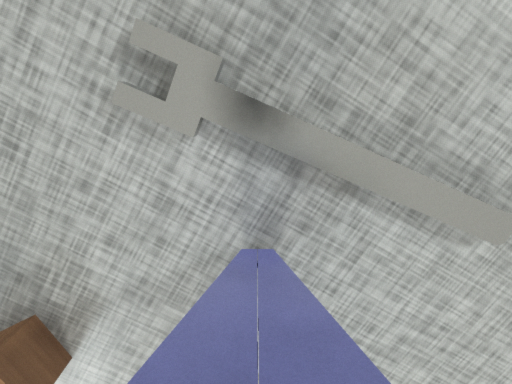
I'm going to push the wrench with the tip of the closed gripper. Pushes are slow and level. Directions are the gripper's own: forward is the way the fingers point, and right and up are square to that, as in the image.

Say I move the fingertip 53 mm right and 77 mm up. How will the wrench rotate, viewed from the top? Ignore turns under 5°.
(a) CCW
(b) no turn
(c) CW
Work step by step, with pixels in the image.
The push goes from [257, 259] to [398, 75].
In the image, it goes mostly up.
The center of mass is at [312, 144].
The push's line passes right of the center of mass.
Pushing up, right of the center of mass, turns it counterclockwise.
Answer: a
